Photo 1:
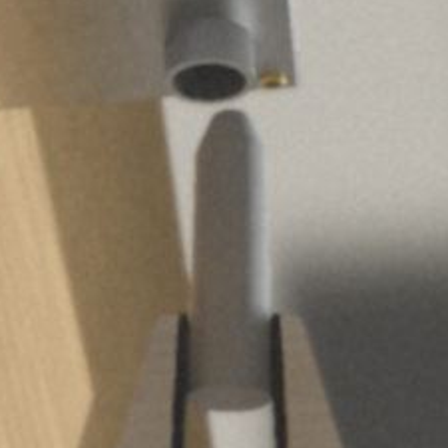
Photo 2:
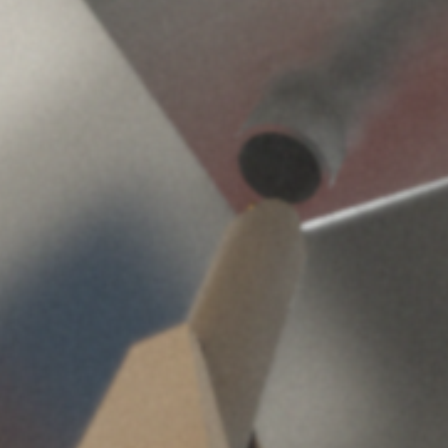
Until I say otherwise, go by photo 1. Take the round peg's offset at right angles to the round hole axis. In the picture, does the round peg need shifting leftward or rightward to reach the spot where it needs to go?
It needs shifting leftward.
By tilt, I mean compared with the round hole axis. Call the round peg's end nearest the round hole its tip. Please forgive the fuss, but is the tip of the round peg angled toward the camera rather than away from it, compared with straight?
No
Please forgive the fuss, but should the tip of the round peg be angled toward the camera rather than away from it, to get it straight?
Yes
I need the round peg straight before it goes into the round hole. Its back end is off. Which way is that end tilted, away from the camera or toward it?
Toward the camera.
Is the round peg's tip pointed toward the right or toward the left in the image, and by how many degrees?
Toward the right, 2°
